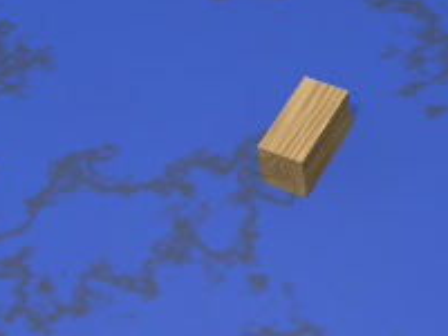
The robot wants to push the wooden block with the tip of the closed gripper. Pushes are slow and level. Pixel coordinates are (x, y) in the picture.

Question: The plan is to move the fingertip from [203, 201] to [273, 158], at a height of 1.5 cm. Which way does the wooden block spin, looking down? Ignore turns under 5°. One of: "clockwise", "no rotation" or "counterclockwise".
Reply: no rotation

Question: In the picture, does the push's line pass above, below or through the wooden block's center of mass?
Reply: Through it

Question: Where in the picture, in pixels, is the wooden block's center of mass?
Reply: [305, 136]
